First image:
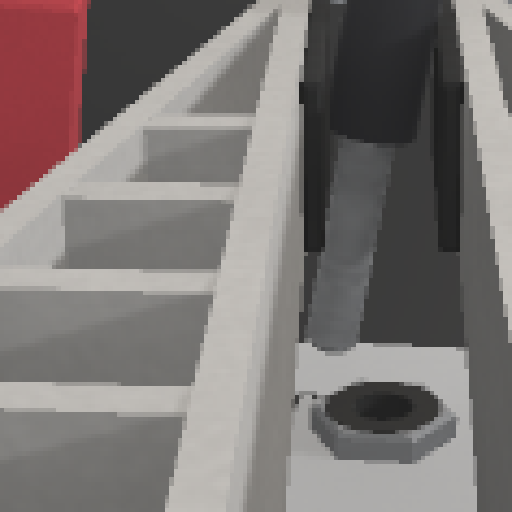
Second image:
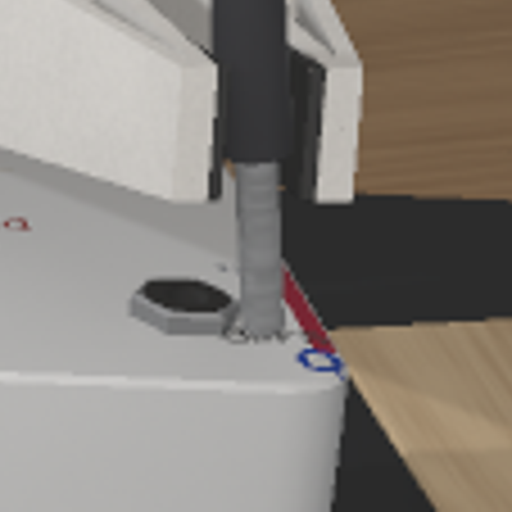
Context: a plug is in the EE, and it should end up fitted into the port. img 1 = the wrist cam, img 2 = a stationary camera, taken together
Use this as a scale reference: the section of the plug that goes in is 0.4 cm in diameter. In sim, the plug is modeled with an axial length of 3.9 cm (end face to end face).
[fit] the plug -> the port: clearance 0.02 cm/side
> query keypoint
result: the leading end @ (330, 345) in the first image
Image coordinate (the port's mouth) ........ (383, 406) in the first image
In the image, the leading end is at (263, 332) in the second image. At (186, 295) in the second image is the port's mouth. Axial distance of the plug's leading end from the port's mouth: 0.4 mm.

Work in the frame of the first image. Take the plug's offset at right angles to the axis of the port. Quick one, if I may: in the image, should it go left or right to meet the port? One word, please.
right
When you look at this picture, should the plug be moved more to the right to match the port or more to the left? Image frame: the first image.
right
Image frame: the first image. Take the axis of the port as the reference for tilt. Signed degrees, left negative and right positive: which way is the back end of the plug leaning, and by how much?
+10°
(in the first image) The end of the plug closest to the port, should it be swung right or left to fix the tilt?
It should be swung right.
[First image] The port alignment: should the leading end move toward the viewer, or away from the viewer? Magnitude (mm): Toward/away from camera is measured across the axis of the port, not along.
toward, 9.9 mm
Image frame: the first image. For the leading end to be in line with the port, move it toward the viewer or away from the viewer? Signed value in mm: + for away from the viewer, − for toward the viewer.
-9.9
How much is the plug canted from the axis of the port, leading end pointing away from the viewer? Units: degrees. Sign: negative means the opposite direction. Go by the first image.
1
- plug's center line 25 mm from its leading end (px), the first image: (386, 38)
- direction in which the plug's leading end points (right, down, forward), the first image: [-0.18, 0.97, 0.17]
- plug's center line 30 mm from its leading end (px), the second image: (249, 26)
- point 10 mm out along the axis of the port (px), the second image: (198, 194)
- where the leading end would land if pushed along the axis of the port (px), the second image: (263, 336)
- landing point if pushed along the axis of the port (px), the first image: (330, 350)
